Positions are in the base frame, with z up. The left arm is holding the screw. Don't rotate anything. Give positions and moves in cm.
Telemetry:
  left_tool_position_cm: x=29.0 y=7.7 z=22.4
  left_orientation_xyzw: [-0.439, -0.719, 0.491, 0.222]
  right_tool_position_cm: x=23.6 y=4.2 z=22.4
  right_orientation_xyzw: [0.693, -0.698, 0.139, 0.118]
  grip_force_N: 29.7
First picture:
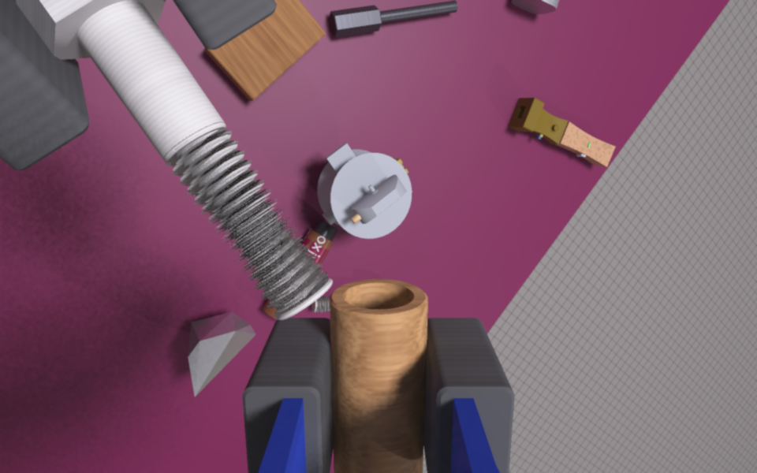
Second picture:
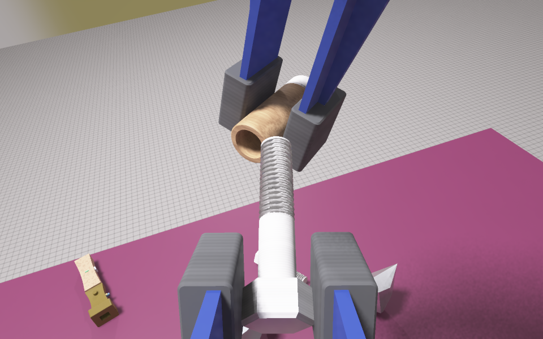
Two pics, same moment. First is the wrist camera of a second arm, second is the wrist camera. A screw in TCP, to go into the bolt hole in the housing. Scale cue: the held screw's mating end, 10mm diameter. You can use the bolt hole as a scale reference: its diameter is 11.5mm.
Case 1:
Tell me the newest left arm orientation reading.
[-0.439, -0.719, 0.491, 0.222]
